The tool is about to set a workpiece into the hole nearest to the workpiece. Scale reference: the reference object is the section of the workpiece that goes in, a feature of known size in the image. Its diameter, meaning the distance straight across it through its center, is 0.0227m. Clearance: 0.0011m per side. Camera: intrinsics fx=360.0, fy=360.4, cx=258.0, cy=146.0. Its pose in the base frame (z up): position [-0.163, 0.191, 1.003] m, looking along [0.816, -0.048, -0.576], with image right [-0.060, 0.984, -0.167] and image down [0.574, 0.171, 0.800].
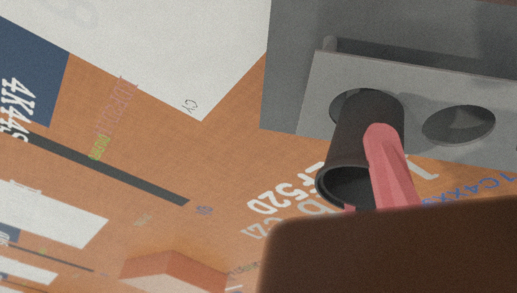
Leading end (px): [371, 112]
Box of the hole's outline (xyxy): [328, 88, 396, 131]
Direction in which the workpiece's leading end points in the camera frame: [0.29, -0.77, 0.56]
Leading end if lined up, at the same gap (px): [361, 114]
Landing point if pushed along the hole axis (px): [371, 109]
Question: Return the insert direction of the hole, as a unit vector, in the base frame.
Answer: [0.00, 0.00, -1.00]
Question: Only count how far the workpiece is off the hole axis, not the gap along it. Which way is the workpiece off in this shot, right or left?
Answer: It's off to the right.
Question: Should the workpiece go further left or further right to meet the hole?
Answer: left
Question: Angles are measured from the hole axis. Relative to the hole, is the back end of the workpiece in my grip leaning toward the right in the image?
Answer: No
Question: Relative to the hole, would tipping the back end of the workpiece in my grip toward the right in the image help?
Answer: Yes
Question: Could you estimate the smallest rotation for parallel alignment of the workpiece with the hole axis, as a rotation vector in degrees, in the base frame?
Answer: [-8, 0, 0]
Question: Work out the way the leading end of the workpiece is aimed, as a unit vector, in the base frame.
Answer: [0.00, 0.13, -0.99]
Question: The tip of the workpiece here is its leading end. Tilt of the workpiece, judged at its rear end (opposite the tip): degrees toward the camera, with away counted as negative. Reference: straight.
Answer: 2°
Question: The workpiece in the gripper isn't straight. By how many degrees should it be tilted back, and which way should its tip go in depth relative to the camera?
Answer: 2°, tip toward the camera
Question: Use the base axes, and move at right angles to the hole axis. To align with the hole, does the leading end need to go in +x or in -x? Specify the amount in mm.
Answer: +x, 1.8 mm
